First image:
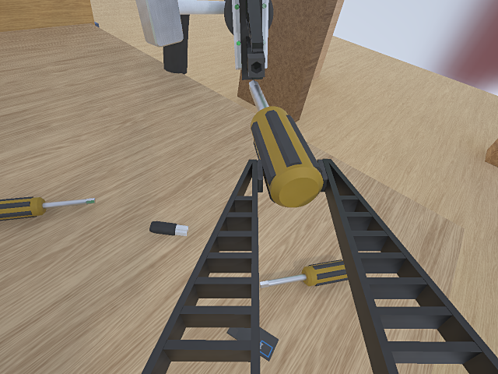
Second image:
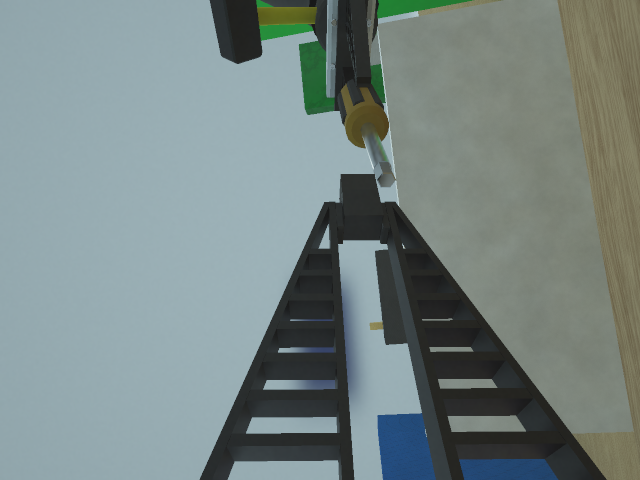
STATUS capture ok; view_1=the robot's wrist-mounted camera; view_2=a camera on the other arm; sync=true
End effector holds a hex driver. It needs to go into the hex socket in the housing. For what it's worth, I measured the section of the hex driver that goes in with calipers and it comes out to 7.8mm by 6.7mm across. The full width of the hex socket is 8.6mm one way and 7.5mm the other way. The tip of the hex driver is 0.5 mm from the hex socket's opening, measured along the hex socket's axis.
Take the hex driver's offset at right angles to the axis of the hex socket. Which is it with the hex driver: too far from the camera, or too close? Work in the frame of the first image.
Too far from the camera, 11.4 mm.
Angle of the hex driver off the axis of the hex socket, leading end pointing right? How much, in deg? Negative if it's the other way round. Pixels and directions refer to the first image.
-6.4
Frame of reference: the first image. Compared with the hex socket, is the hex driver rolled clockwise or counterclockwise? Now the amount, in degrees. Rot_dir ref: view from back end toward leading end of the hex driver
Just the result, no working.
0.0°
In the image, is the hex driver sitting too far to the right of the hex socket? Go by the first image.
No
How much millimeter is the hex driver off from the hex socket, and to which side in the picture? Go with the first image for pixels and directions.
4.3 mm to the left
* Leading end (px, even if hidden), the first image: (253, 84)
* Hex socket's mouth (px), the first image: (256, 68)
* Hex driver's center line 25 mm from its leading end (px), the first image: (259, 99)
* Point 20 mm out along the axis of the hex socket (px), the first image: (258, 78)
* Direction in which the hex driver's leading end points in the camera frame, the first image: [-0.15, -0.66, 0.74]
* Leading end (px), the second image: (386, 180)
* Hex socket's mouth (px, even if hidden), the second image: (356, 186)
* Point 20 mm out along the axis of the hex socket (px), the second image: (352, 160)
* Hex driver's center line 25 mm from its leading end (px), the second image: (377, 155)
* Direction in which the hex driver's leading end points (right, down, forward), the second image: [0.02, 0.60, -0.80]
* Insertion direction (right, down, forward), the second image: [0.01, 0.68, -0.73]
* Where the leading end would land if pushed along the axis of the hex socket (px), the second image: (386, 181)
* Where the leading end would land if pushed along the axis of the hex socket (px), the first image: (253, 84)
